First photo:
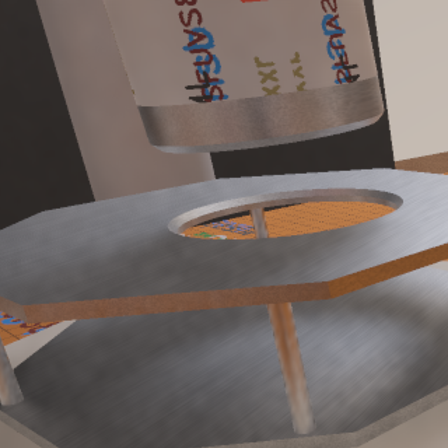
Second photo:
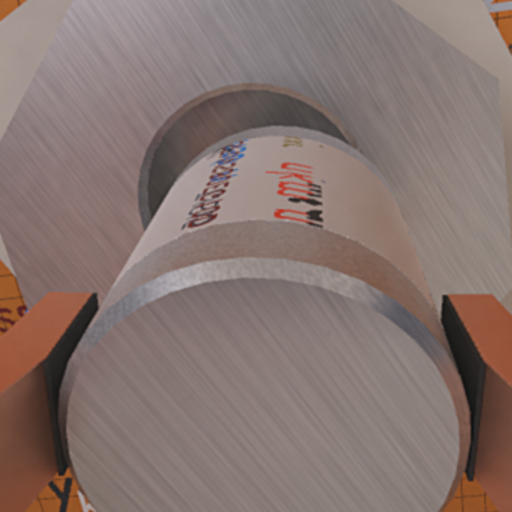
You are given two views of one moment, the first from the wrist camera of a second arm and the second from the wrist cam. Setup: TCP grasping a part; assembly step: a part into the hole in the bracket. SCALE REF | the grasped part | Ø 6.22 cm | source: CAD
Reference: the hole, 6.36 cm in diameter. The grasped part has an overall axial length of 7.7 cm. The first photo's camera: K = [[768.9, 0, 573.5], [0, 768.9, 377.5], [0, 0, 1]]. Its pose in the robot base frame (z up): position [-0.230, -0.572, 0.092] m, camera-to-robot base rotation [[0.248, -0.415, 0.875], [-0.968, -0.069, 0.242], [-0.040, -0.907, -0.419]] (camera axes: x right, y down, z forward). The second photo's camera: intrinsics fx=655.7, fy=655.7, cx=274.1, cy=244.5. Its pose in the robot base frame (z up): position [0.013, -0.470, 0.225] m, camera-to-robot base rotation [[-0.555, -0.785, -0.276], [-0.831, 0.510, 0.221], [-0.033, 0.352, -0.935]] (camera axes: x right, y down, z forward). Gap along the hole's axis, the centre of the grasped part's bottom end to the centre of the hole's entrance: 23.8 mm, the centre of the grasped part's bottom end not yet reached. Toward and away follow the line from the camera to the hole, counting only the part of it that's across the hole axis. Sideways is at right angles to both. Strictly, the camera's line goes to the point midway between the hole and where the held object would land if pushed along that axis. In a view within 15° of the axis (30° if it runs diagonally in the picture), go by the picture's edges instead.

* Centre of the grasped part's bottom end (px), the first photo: (273, 132)
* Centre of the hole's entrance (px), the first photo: (290, 210)
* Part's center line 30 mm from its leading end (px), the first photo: (242, 13)
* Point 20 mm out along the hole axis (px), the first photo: (276, 142)
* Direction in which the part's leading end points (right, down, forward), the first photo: [0.09, 0.89, 0.44]
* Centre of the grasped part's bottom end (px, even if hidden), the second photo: (281, 243)
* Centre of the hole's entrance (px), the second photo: (254, 202)
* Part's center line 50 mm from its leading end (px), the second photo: (270, 351)
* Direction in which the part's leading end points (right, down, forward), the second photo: [0.05, -0.40, 0.91]
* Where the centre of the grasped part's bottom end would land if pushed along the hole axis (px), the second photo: (283, 215)
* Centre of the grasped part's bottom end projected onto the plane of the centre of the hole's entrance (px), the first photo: (289, 216)
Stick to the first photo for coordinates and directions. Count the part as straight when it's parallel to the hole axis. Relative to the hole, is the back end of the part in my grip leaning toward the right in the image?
No
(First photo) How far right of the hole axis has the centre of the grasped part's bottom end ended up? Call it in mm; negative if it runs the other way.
0
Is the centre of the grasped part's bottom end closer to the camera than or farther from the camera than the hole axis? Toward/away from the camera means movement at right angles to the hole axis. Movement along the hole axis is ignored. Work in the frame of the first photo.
Closer
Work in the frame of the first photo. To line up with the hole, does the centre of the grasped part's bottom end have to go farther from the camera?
Yes
